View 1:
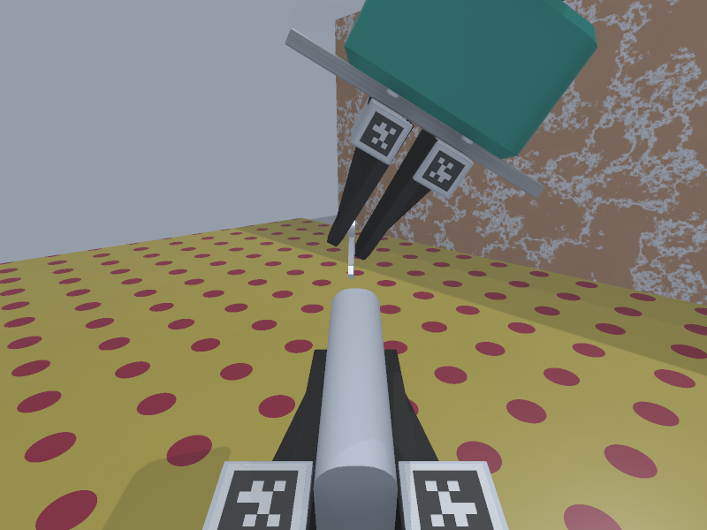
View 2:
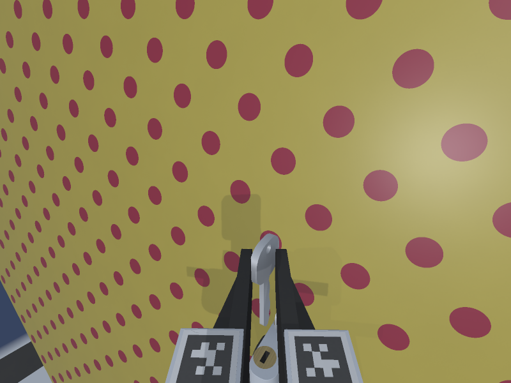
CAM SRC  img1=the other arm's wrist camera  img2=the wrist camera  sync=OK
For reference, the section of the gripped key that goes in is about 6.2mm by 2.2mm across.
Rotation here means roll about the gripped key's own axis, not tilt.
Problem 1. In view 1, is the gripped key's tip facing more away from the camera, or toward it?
toward
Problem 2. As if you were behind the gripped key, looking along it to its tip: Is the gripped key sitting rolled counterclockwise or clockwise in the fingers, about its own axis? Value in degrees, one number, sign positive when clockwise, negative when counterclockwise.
29.5
